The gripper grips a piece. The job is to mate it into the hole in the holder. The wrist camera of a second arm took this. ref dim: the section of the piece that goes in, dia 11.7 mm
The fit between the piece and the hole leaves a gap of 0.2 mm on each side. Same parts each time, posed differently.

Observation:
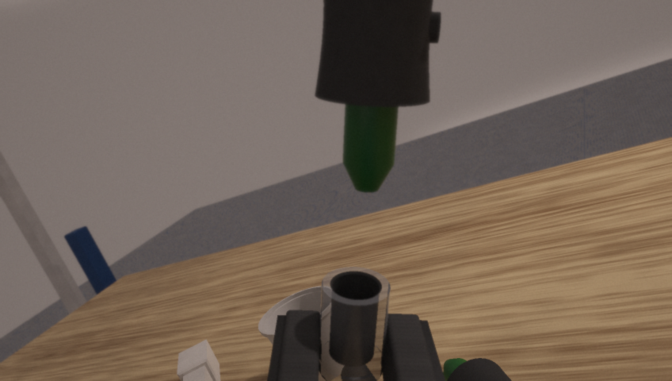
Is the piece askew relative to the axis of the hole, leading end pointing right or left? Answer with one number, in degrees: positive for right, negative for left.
1
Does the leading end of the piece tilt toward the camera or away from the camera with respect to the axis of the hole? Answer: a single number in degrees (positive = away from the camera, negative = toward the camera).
-5
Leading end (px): (366,188)
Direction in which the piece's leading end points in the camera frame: [-0.04, 0.95, 0.31]

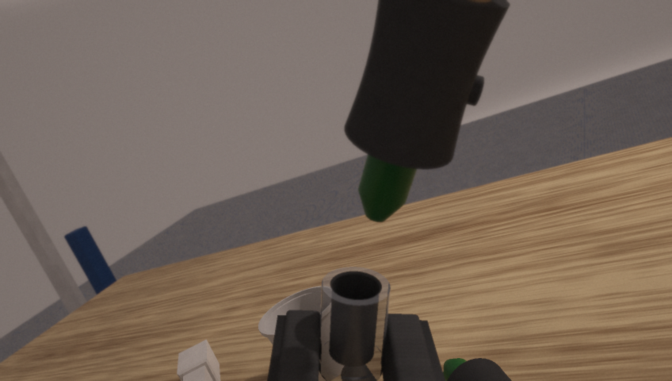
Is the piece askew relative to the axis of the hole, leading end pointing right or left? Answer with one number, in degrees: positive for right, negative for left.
-10
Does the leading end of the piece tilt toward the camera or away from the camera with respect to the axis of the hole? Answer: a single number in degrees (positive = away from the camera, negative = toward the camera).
8
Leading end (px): (375,215)
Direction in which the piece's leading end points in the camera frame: [-0.21, 0.83, 0.52]

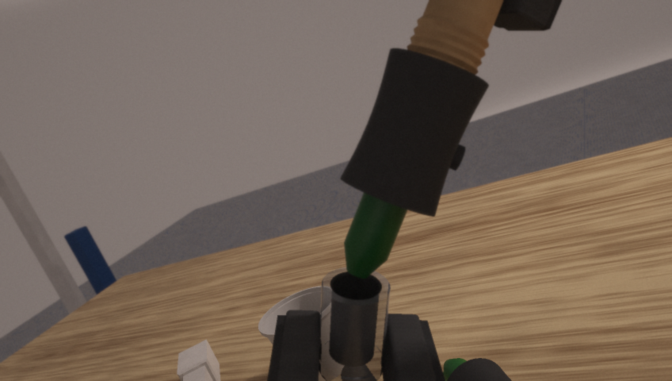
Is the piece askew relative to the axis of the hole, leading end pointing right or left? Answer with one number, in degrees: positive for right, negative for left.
-17
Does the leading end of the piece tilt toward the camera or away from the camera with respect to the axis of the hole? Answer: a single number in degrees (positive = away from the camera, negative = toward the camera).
-17
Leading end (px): (356,273)
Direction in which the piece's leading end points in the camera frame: [-0.36, 0.93, 0.13]

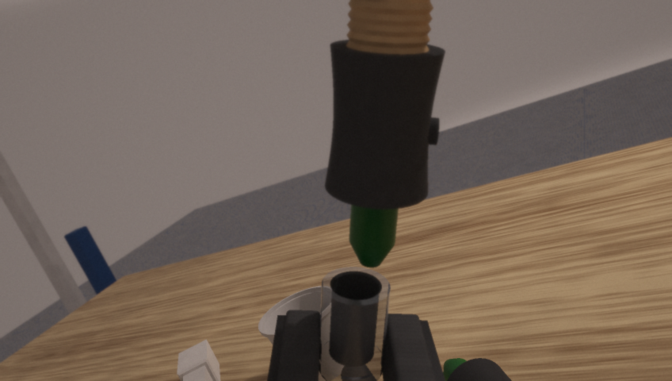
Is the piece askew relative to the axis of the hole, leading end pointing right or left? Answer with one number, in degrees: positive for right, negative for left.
0
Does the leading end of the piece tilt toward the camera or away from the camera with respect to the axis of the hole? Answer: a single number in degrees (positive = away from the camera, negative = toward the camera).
0
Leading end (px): (370,262)
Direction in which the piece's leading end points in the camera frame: [-0.04, 0.92, 0.39]

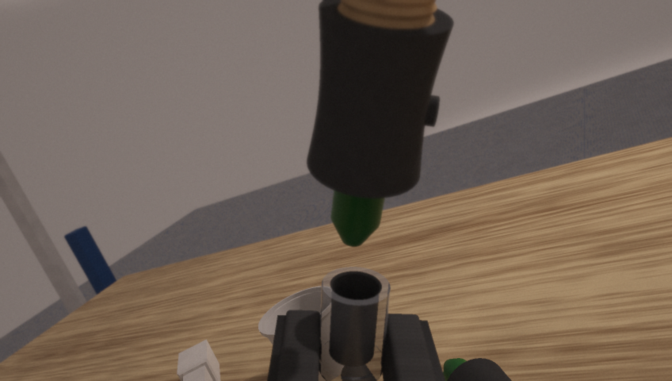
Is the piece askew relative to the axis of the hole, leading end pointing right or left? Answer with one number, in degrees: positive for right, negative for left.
-4
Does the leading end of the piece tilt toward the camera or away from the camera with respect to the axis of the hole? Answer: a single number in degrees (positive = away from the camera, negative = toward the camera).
11
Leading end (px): (352,239)
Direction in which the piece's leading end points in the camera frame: [-0.10, 0.82, 0.56]

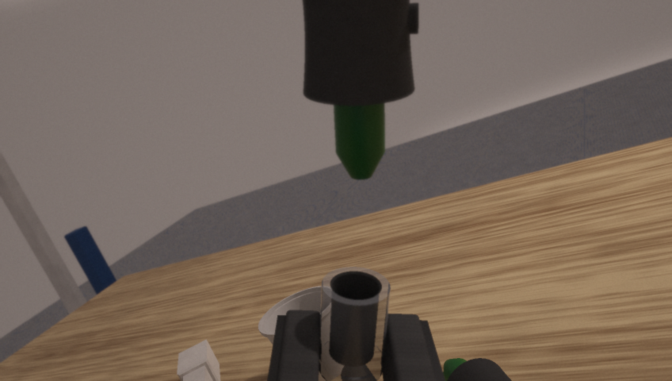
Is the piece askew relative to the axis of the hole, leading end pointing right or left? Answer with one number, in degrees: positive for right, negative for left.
5
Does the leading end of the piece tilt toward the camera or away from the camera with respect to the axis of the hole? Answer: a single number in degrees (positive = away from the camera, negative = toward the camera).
2
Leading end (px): (361,175)
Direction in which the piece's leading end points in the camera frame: [0.05, 0.90, 0.43]

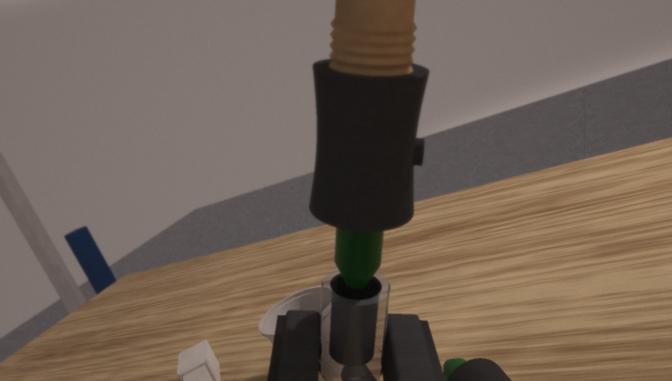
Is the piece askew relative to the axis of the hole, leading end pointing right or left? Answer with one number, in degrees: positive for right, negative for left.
0
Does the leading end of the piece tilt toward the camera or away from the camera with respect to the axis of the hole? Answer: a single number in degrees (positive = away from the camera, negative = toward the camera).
0
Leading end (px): (356,282)
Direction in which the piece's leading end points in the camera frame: [-0.04, 0.92, 0.39]

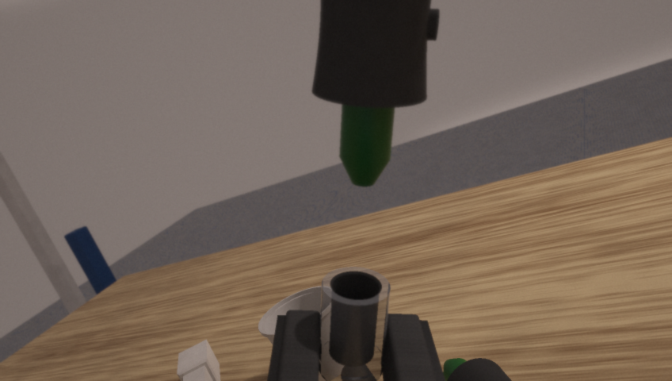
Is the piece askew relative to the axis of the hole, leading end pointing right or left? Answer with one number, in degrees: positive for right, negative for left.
0
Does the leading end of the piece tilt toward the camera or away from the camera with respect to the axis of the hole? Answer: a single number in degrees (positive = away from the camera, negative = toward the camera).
0
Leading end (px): (363,182)
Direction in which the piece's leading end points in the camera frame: [-0.04, 0.92, 0.39]
